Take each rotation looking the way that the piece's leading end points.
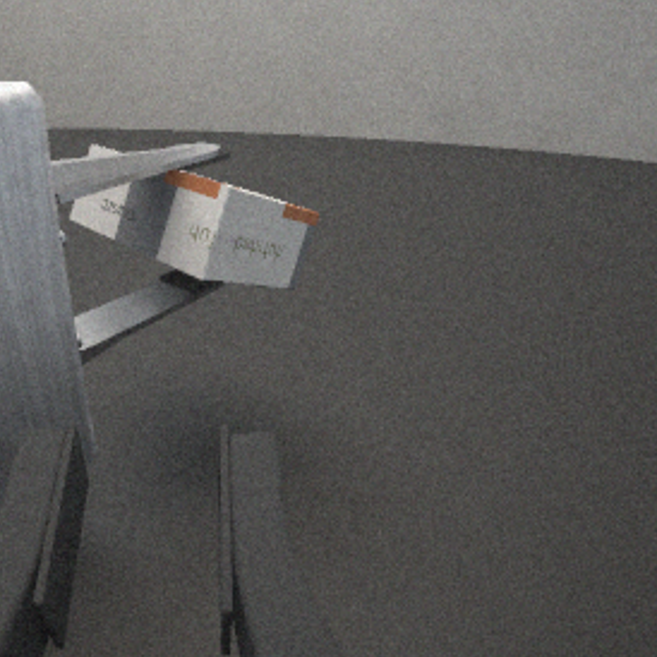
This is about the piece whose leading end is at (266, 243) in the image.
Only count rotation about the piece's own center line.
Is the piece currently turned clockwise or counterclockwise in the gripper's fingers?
Counterclockwise
